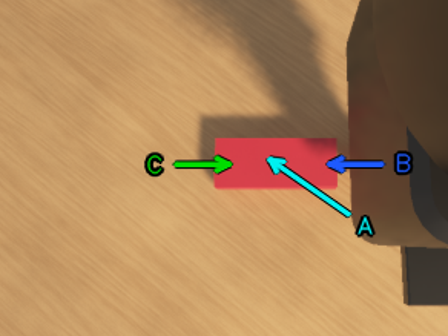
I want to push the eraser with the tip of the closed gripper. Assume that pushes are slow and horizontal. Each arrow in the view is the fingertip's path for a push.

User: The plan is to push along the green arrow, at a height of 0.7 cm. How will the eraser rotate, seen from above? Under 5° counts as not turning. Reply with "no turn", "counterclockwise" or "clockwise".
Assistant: no turn
